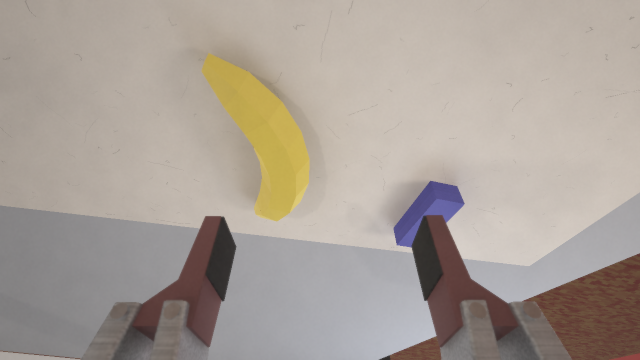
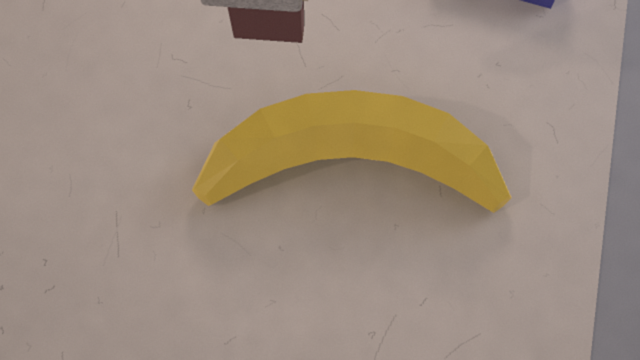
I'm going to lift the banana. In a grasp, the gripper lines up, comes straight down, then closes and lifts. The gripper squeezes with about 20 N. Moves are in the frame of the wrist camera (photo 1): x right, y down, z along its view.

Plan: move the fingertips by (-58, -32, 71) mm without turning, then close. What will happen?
A finger hits the banana on the way in.

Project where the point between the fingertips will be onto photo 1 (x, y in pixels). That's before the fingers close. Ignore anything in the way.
(230, 162)

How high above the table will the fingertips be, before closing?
16 mm

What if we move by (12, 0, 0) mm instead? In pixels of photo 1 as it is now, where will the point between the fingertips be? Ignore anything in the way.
(354, 231)

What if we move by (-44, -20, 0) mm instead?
(214, 181)
